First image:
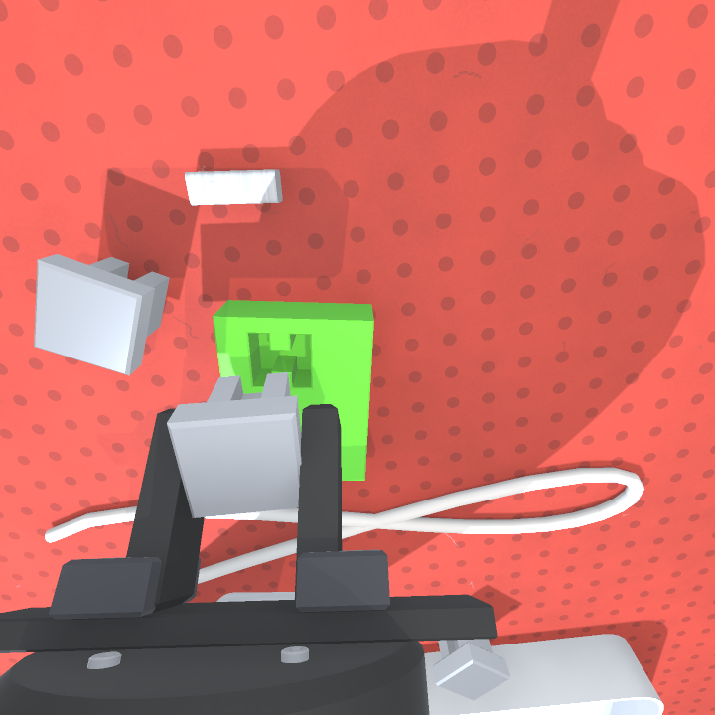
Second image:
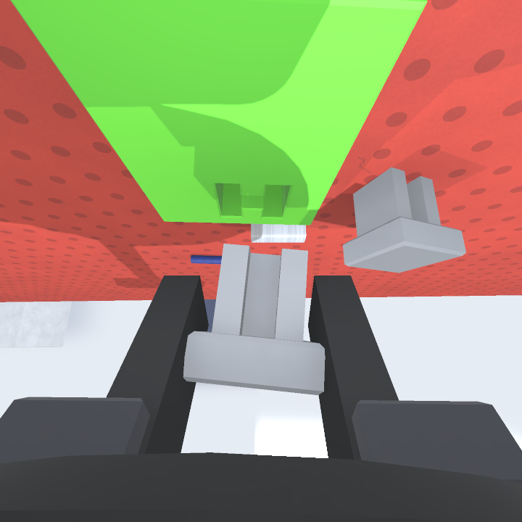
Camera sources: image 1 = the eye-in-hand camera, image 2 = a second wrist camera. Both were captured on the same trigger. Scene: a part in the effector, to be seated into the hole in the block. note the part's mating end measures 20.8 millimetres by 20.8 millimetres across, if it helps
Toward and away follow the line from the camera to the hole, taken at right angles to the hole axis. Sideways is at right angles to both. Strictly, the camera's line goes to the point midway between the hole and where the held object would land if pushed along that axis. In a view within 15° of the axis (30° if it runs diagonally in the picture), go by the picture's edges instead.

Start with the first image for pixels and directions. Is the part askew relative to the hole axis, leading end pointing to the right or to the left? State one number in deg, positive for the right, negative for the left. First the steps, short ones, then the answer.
Leading end at (258, 404)
30 mm back along its center line: (241, 467)
If it were straight, that would be at (231, 470)
The difference has a component of 8.0 px to the right
At about 4.13 px/mm, that's 8.0 / 4.13 = 1.9 mm
Its rear end leans asin(1.9 / 30) = 4° that way, so its leading end points to the left
Final answer: -4

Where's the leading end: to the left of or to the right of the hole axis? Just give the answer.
Left

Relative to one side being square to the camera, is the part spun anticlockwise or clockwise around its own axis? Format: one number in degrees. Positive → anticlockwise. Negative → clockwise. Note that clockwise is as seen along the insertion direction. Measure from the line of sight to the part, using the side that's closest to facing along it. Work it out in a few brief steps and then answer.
Across its leading end, its midline runs from (224, 406) to (291, 401)
Square to the camera, that would run from (225, 396) to (290, 411)
So it's rolled about 20° anticlockwise
Final answer: 20

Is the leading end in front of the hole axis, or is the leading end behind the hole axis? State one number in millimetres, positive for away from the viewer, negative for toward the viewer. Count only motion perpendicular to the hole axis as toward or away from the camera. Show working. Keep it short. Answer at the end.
The first image: leading end at (258, 404), hole at (280, 362)
The second image: leading end at (265, 258), hole at (252, 203)
Let g be the gap along the axis, d the offset away from the first image's camera, and s the offset to the right in the first image
s ≈ -1.9 mm
In the first image it looks 14.8 mm out along the axis: 0.48 g + 0.88 d + 0.01 s = 14.8
In the second image it looks 15.0 mm out along the axis: 0.88 g - 0.43 d - 0.17 s = 15.0
Solving: g = 19.7 mm, d = 6.1 mm
Final answer: 6.1

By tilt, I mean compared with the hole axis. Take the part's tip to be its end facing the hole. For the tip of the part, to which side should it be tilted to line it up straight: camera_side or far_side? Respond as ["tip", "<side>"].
["tip", "camera_side"]

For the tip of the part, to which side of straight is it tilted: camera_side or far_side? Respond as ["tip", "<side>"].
["tip", "far_side"]

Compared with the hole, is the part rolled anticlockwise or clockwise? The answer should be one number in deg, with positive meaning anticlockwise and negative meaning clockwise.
4

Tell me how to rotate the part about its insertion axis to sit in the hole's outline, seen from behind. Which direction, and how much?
Clockwise, 4 degrees
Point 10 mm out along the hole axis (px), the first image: (275, 375)
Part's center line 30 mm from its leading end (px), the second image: (255, 371)
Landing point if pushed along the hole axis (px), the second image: (266, 195)
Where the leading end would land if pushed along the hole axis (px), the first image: (270, 374)

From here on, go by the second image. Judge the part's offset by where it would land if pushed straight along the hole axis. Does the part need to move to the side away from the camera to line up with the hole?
Yes
